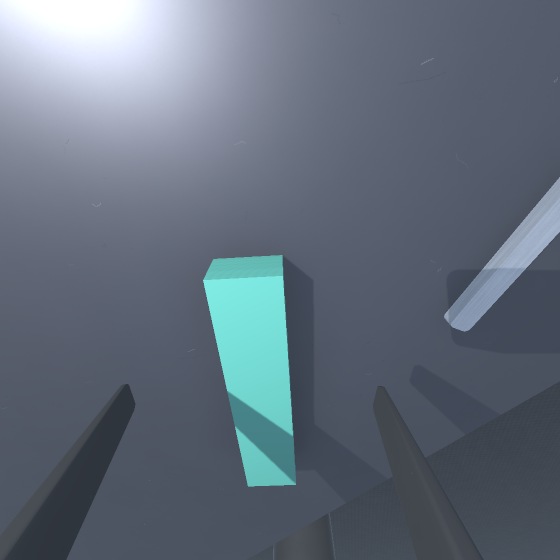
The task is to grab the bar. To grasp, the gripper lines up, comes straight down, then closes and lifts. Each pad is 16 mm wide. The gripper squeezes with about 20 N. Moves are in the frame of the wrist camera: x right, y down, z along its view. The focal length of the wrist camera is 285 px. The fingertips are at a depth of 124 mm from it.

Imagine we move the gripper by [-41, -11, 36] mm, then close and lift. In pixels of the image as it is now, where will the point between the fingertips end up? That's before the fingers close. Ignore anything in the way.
[186, 349]

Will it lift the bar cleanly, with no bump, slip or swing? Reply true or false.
false
